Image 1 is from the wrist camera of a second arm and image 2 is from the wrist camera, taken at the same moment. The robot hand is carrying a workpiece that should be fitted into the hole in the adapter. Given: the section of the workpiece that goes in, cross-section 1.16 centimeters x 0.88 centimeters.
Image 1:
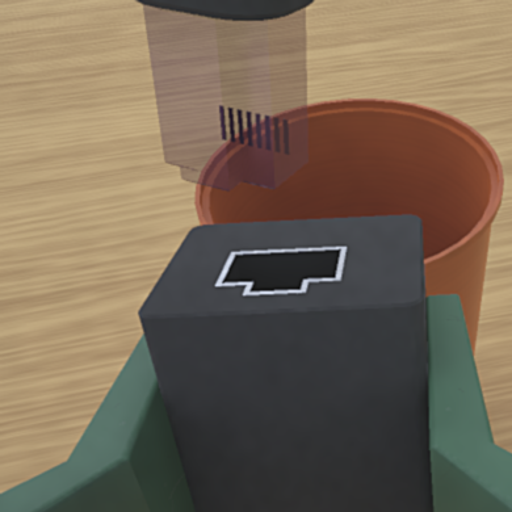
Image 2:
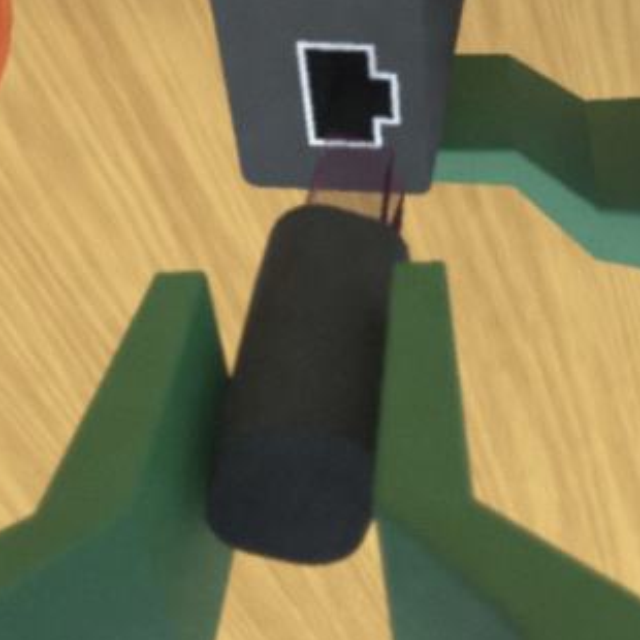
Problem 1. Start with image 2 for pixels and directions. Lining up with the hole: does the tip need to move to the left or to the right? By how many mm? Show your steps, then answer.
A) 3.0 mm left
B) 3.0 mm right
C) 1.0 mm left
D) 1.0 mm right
Tip at [345, 185], hole at [340, 96]
Gap along the axis ≈ 12.3 mm
Pushed straight in, it lands at [364, 114]
Its miss has a component of 28.0 px to the right
Scale that way ≈ 9.43 px/mm
Offset = 28.0 / 9.43 = 3.0 mm
=> A
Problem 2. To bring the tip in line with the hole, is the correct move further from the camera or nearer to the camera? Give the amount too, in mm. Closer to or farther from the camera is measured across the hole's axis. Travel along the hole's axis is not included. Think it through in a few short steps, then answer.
Image 2: tip at [345, 185], hole at [340, 96]
Image 1: tip at [237, 164], hole at [283, 265]
Let g be the gap along the axis, d the offset away from image 2's camera, and s the offset to the right in image 2
s ≈ 3.0 mm
In image 2 it looks 8.3 mm out along the axis: 0.59 g + 0.81 d - 0.02 s = 8.3
In image 1 it looks 10.2 mm out along the axis: 0.9 g + 0.22 d - 0.38 s = 10.2
Solving: g = 12.3 mm, d = 1.4 mm
=> 1.4 mm nearer
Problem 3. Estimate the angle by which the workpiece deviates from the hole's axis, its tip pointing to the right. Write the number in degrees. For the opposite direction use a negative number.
-3
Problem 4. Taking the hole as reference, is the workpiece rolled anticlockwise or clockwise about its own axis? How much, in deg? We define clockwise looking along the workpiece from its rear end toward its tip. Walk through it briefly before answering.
Across its tip, its midline runs from [303, 172] to [387, 198]
Matched to the hole, that would run from [301, 185] to [389, 185]
So it's rolled about 20° clockwise
=> 20 deg clockwise
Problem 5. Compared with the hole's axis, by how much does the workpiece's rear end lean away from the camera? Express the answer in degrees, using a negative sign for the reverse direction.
-8
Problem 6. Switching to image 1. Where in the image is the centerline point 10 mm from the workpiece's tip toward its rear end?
[229, 58]
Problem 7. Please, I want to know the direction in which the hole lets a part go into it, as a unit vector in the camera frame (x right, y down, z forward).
[0.05, 0.86, 0.51]
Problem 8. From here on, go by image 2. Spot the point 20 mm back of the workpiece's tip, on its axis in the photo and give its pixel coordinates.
[326, 306]
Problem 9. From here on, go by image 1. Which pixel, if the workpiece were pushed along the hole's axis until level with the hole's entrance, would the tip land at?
[258, 277]
